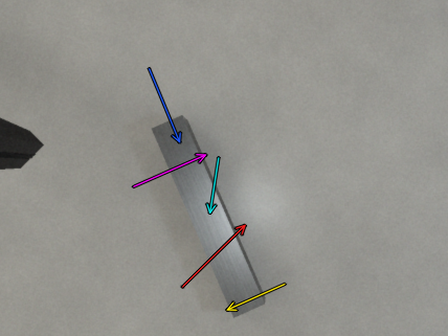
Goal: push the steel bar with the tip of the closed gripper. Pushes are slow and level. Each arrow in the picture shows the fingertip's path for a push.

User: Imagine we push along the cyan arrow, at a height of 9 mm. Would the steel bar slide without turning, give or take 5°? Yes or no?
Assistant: No
